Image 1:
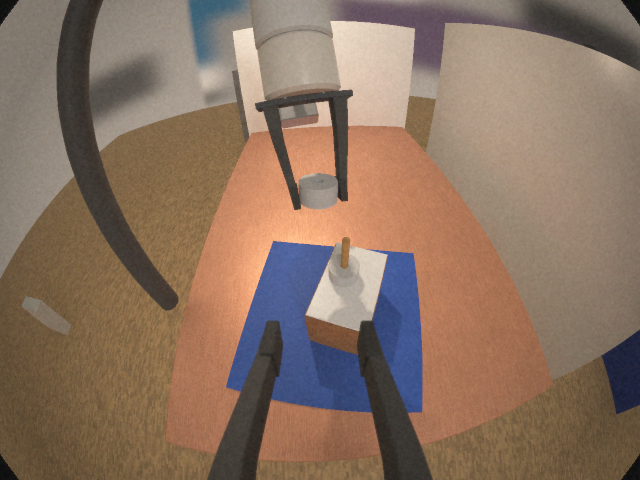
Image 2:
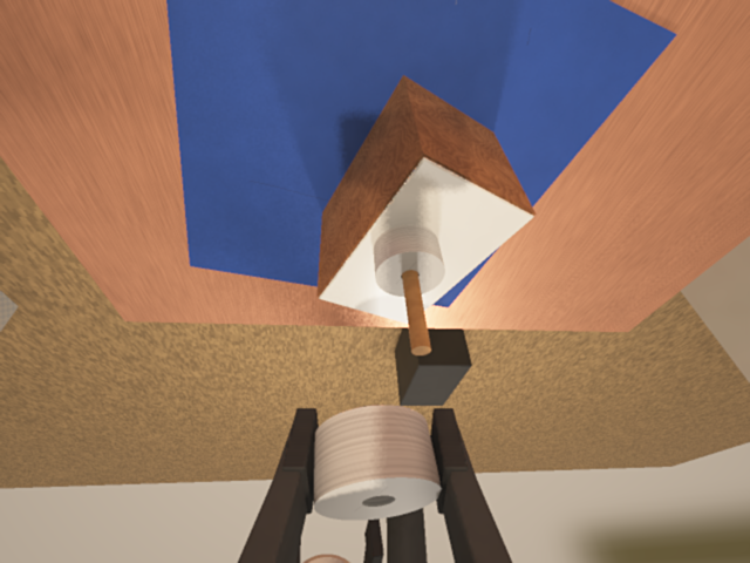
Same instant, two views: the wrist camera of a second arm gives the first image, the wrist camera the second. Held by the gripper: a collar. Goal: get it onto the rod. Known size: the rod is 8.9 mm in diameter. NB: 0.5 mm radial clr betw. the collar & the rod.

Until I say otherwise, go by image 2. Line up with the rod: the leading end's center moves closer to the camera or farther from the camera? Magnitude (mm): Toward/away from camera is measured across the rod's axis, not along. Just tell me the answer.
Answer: 23.9 mm farther
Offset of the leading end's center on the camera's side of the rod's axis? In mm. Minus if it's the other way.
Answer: 23.9
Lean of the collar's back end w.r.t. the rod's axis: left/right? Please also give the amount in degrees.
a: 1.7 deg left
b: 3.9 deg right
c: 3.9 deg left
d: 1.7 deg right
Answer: b
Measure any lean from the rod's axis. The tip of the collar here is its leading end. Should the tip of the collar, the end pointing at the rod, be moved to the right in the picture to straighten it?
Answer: Yes
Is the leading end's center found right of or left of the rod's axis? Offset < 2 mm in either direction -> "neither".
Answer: Left
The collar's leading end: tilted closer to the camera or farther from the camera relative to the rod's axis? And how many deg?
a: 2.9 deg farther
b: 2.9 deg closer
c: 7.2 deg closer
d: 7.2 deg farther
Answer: d
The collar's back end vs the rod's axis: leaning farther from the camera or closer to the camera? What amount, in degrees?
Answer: 7.2 deg closer
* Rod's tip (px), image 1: (346, 239)
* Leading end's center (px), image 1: (318, 199)
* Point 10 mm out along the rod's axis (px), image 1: (346, 233)
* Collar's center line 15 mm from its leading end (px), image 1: (318, 186)
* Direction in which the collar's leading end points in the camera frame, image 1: [0.00, 0.78, 0.63]
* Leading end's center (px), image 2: (371, 432)
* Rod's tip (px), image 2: (421, 350)
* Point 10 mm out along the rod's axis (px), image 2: (424, 371)
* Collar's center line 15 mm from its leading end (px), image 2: (376, 481)
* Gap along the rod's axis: 41.0 mm
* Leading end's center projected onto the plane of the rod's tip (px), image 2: (367, 328)
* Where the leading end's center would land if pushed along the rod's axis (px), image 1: (319, 229)
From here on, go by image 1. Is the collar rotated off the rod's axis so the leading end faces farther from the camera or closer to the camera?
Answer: Closer
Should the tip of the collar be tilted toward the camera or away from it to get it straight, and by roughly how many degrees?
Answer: Away from the camera, 8.0°
